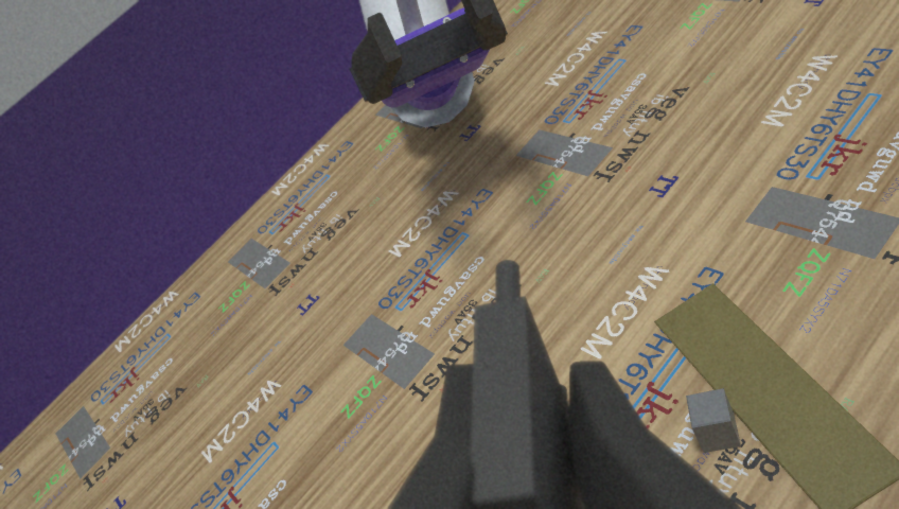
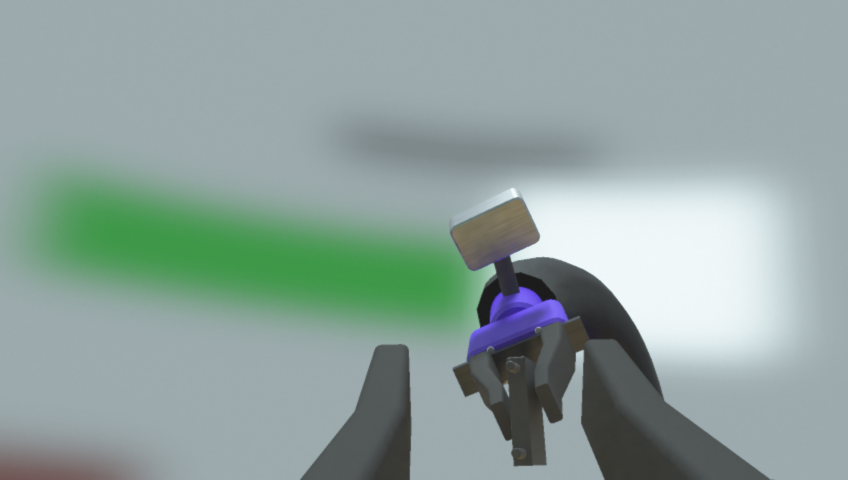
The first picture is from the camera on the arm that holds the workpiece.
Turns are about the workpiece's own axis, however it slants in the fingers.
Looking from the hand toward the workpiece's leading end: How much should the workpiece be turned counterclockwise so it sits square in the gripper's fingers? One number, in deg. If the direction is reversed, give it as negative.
-18
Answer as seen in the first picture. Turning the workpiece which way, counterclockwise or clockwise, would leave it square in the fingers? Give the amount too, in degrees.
18° clockwise
